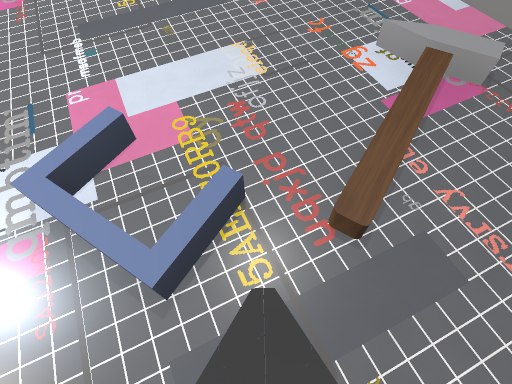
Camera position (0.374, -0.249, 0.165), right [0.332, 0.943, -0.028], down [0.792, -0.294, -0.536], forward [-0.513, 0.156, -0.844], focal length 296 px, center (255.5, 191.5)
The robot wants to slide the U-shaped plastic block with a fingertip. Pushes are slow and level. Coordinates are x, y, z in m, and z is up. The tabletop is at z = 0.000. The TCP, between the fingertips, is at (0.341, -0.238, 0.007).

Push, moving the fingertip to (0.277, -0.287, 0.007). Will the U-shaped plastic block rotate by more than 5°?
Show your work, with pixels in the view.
The push goes from (263, 298) to (149, 224).
In the view, it goes mostly left.
The center of mass is at (120, 204). Projected to the push's height, it's at (124, 208).
The push's line passes through the center of mass.
Pushing left, through the center of mass, slides it with almost no turn.
Answer: No

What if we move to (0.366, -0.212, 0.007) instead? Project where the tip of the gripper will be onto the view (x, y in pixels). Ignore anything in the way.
(331, 330)

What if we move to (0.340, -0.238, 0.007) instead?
(262, 296)

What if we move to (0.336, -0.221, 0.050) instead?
(298, 248)
